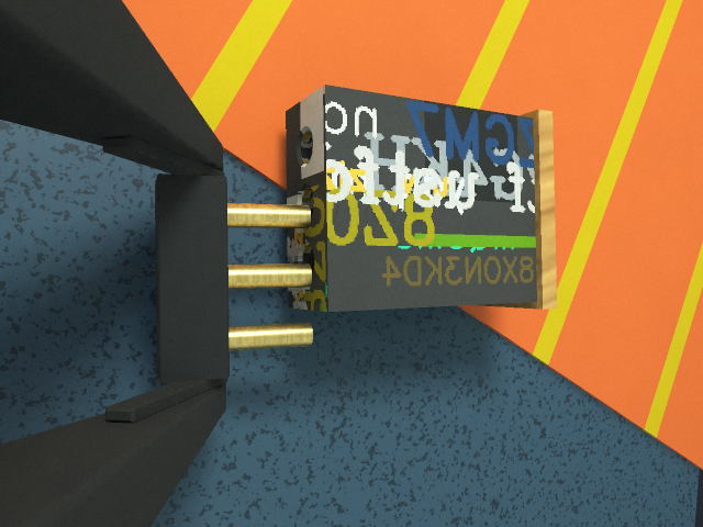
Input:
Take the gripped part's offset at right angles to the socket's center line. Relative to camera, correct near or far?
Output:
Far

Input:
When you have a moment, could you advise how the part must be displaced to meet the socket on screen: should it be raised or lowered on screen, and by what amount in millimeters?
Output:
Raised, 14.8 mm

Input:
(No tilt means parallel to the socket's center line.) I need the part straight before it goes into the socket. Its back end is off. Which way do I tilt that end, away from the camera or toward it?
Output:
Toward the camera.

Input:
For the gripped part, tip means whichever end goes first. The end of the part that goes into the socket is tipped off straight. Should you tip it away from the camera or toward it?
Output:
away

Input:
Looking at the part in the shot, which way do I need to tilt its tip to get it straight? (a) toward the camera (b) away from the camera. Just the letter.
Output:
b
